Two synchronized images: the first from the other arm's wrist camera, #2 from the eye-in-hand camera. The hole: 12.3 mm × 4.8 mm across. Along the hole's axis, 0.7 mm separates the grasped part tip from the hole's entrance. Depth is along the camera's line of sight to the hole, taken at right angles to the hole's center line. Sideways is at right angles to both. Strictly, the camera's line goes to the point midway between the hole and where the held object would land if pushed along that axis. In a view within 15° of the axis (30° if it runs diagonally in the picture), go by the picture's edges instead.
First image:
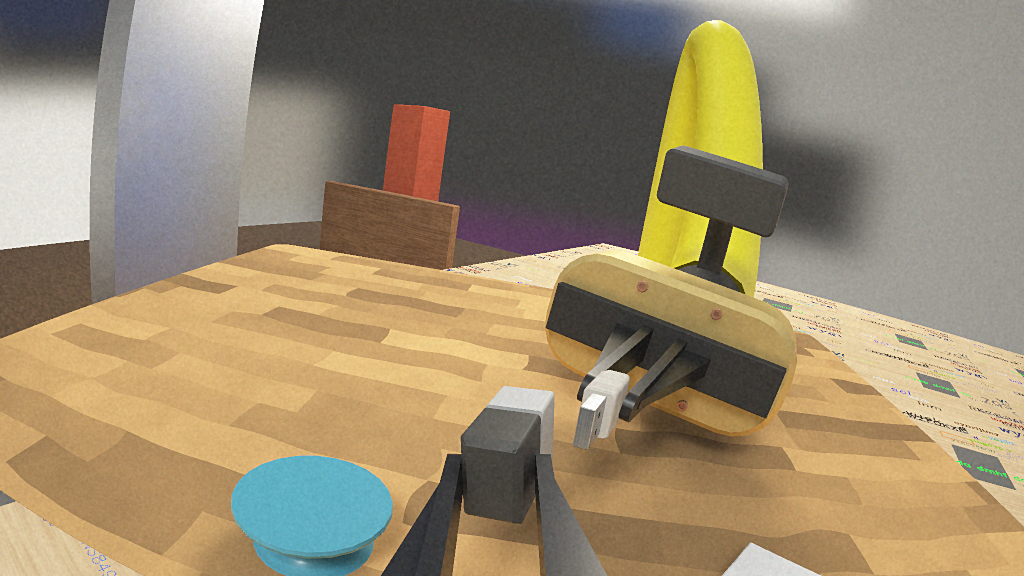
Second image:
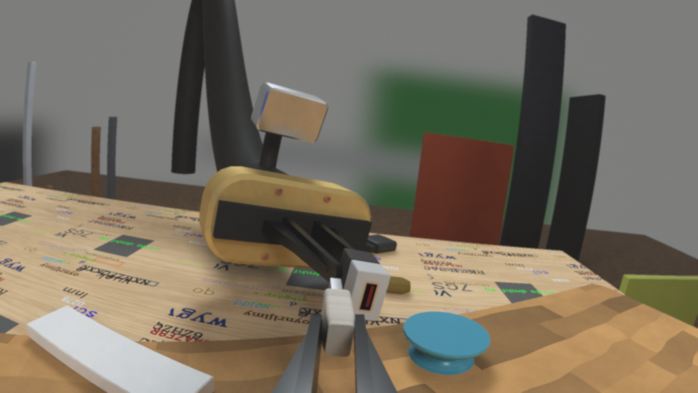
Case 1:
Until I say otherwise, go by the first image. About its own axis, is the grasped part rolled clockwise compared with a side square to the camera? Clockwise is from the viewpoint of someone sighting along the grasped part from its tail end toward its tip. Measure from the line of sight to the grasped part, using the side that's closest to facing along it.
yes
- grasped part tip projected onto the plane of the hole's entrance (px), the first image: [583, 429]
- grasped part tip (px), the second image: [333, 291]
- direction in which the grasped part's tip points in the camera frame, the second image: [-0.09, -0.23, 0.97]
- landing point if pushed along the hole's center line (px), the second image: [333, 290]
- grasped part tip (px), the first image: [583, 428]
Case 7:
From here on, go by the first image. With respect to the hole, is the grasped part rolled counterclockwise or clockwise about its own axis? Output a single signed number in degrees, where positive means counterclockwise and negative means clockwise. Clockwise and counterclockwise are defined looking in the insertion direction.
7
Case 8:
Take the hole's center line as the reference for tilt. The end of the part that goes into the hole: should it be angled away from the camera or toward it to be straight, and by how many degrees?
Away from the camera, 2°
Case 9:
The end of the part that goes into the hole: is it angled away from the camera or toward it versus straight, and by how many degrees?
Toward the camera, 2°
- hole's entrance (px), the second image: [368, 297]
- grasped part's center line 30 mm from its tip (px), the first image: [610, 395]
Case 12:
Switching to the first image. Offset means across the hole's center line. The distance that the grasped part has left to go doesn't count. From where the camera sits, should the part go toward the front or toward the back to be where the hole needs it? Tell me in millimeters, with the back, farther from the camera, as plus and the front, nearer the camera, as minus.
+7 mm
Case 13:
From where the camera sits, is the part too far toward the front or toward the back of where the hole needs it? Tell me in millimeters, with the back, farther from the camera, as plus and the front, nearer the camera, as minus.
-7 mm
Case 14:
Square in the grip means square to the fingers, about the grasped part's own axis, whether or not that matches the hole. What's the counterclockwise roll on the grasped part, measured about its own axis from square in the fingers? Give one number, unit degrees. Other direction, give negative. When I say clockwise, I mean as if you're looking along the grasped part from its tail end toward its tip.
-8
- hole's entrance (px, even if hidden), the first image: [527, 425]
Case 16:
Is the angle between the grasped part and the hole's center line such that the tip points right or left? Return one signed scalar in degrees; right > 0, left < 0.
-8
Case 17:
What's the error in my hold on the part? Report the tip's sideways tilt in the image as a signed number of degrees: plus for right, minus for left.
-8°
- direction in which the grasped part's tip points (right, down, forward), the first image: [-0.40, 0.12, -0.91]
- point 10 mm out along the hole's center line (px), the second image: [374, 307]
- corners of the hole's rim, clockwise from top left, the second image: [366, 282], [377, 284], [369, 310], [359, 309]
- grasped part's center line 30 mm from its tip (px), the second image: [338, 332]
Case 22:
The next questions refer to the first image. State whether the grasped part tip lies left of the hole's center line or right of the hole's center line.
right
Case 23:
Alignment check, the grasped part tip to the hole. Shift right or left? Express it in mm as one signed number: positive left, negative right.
14
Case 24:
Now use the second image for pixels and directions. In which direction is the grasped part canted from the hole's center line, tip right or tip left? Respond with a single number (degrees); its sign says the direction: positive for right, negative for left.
8
